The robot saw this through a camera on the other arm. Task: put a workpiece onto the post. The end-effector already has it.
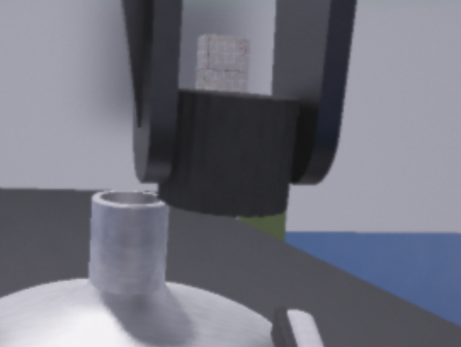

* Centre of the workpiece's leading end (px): (221, 201)
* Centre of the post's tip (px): (131, 197)
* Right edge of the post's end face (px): (169, 200)
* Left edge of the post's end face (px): (92, 195)
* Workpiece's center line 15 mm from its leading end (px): (230, 104)
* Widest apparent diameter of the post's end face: 77 px
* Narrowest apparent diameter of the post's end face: 16 px
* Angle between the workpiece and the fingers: 2°
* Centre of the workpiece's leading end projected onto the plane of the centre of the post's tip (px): (220, 221)
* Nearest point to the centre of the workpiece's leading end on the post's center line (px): (131, 180)
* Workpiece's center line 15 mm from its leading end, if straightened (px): (228, 103)
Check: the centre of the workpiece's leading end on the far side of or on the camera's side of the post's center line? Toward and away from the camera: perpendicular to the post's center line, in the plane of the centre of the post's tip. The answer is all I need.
Camera's side
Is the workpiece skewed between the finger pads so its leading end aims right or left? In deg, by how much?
Left, 2°
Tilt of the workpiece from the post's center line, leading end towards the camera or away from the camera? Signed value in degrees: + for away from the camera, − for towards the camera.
0
